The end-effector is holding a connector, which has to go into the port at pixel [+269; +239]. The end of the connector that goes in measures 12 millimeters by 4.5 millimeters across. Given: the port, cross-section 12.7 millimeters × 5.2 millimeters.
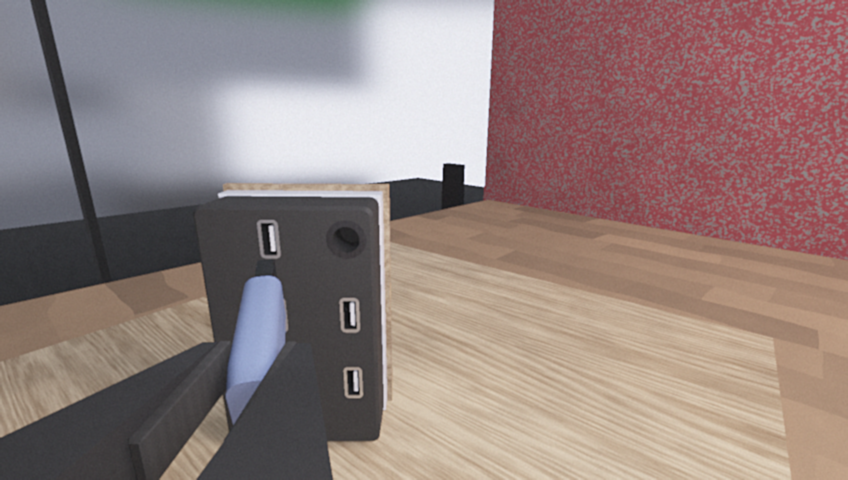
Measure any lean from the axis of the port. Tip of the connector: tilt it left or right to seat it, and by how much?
Right by 16°
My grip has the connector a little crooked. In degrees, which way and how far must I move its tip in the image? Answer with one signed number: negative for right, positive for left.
-16°
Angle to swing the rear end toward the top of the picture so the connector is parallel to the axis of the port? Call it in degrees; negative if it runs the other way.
+11
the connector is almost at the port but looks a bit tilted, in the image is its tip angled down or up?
its tip is angled up.
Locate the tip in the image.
(268, 277)
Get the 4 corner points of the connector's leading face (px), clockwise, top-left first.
(257, 259), (274, 258), (279, 293), (263, 295)
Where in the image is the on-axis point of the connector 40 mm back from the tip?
(256, 383)
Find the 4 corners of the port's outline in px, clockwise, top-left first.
(260, 222), (274, 223), (277, 255), (263, 255)
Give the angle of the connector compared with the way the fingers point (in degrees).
19°
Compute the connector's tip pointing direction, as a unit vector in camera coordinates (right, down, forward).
[-0.27, -0.45, 0.85]
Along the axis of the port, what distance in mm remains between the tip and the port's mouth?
37 mm
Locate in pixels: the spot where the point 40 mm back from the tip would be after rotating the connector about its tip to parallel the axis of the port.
(189, 357)
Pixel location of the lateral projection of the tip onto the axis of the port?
(220, 276)
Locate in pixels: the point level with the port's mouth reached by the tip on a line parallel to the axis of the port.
(305, 240)
